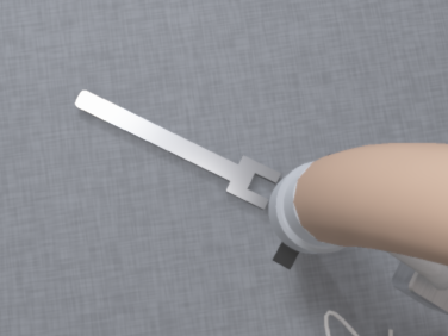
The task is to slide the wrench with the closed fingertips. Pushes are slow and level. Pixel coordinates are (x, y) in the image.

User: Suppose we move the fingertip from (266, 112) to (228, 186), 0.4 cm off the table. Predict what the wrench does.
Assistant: It slides, and turns clockwise by about 20° (seen from above).
